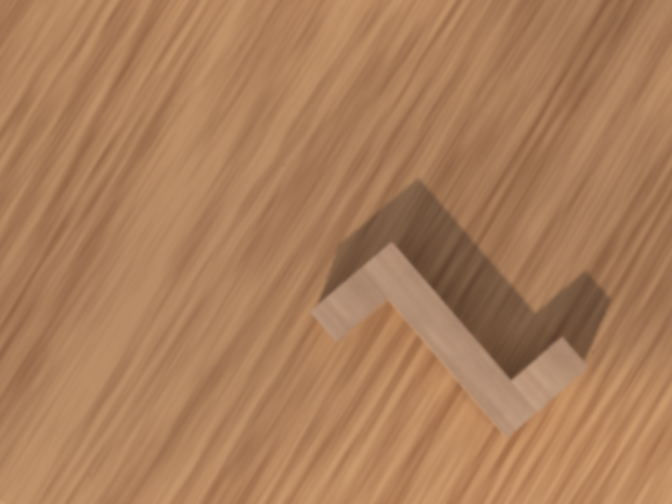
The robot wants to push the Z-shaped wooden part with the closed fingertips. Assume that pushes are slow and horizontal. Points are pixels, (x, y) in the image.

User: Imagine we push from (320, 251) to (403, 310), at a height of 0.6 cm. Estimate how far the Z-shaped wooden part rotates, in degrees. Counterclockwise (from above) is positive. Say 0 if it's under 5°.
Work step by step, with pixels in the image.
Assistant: In the image, it goes mostly right.
The center of mass is at (448, 340).
The push's line passes through the center of mass.
Pushing right, through the center of mass, slides it with almost no turn.
Answer: 0
